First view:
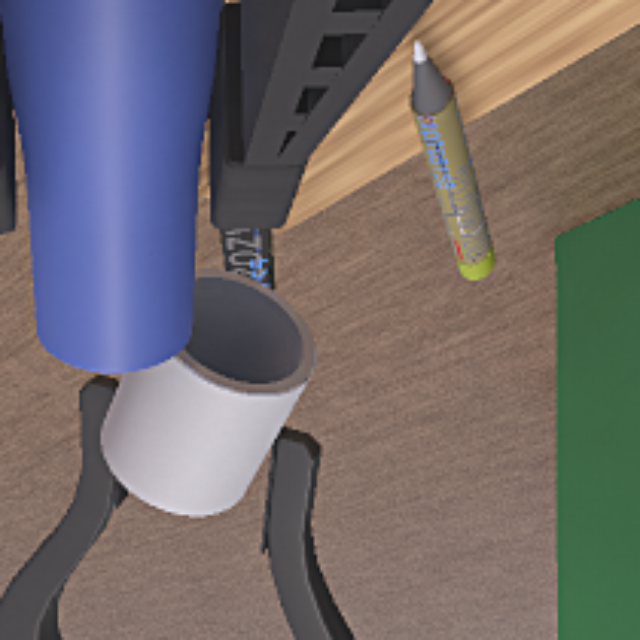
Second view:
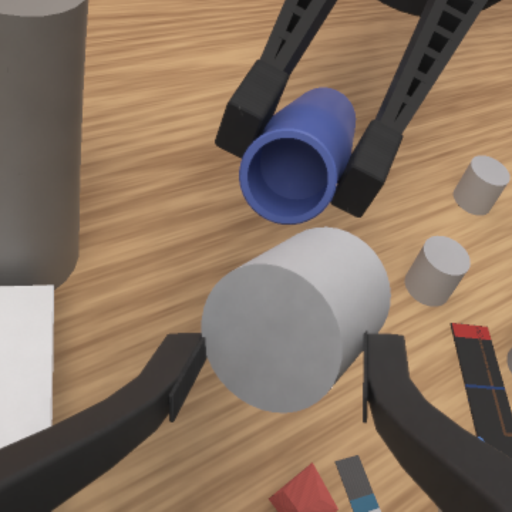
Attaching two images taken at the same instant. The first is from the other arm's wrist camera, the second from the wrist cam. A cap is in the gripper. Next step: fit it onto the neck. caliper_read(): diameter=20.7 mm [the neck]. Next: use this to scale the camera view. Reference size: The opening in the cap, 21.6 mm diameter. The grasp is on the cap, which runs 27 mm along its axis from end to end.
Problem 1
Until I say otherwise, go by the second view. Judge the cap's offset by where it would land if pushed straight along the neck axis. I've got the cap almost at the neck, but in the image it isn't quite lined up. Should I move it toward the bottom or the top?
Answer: top
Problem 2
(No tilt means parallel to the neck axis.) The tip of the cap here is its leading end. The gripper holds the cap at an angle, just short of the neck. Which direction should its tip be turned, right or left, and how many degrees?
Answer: Left, 19 degrees
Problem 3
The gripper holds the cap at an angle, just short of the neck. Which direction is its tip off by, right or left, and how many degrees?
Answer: Right, 19 degrees
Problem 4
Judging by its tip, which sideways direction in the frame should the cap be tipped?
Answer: Left
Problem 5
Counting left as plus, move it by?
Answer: 9.1 mm
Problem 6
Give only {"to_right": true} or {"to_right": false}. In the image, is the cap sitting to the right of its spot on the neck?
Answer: {"to_right": true}
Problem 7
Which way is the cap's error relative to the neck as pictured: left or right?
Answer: Right
